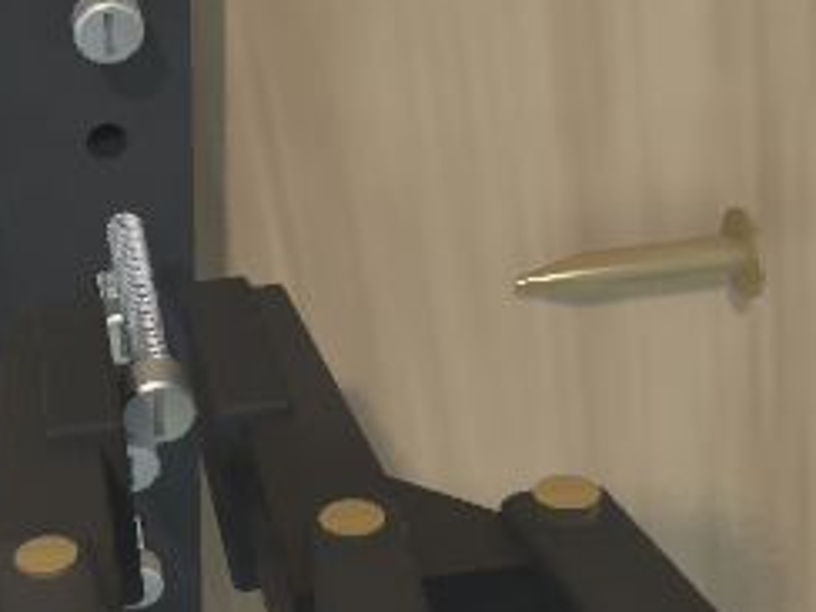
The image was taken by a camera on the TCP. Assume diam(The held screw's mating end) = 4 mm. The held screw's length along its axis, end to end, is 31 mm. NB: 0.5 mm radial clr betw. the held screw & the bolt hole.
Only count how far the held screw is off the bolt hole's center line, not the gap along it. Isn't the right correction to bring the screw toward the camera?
No

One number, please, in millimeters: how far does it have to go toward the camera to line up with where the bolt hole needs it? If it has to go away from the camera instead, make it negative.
-3.4 mm

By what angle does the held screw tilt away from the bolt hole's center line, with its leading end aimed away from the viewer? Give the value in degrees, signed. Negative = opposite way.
-1

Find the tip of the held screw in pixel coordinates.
x=124, y=226

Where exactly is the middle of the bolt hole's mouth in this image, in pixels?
x=107, y=141

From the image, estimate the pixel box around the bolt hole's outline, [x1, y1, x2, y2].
[86, 123, 128, 159]

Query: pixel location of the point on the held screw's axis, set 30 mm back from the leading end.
x=158, y=409

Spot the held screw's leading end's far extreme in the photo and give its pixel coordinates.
x=126, y=240

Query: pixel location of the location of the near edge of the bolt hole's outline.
x=104, y=124

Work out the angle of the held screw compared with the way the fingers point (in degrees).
13 degrees

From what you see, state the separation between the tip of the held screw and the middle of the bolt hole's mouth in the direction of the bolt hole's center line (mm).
23.1 mm

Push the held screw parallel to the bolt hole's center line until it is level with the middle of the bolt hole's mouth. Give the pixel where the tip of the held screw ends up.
x=104, y=118
